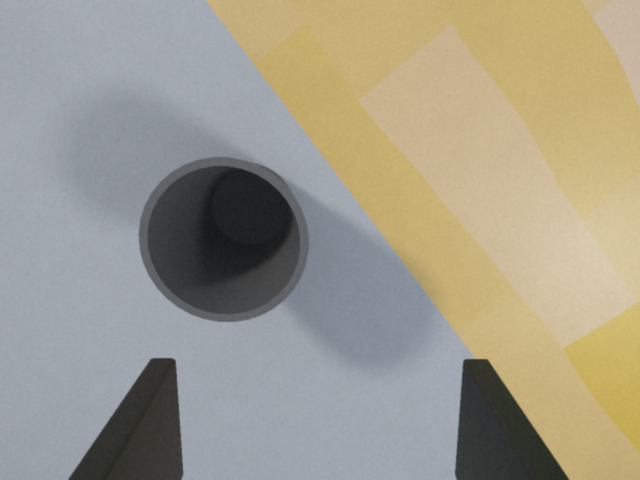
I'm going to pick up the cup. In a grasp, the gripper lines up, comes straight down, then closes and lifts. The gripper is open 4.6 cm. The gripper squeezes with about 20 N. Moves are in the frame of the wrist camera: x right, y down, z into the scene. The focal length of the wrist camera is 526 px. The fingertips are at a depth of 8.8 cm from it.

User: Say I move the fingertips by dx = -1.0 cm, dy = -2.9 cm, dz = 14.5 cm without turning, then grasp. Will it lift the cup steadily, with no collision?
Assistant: Yes

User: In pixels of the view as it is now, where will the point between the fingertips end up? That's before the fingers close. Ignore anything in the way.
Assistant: [297, 240]

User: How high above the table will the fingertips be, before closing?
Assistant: 6.4 cm

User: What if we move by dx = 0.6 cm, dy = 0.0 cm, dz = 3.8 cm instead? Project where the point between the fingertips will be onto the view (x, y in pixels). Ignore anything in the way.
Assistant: [344, 362]

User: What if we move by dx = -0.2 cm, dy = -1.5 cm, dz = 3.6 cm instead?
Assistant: [309, 299]
